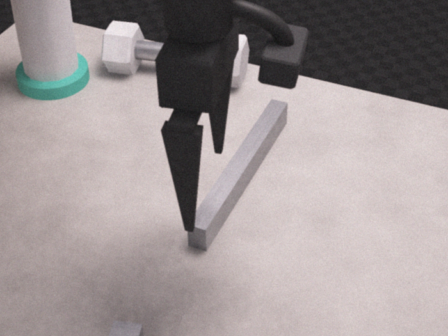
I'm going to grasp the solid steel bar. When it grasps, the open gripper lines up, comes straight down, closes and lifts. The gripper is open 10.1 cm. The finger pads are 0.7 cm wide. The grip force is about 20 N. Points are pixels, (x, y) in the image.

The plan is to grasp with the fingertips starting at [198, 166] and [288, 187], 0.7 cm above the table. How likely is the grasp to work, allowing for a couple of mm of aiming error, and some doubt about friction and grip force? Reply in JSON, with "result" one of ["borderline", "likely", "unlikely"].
{"result": "likely"}
